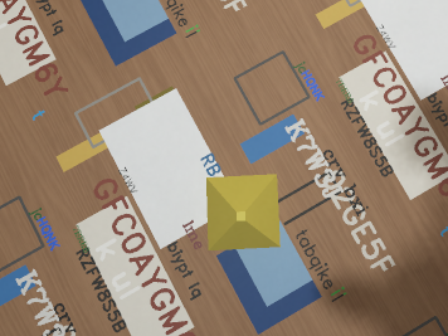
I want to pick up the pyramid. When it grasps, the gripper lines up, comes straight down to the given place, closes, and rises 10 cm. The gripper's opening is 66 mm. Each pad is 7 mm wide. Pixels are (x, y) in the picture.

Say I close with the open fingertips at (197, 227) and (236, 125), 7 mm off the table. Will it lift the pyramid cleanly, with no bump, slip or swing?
No
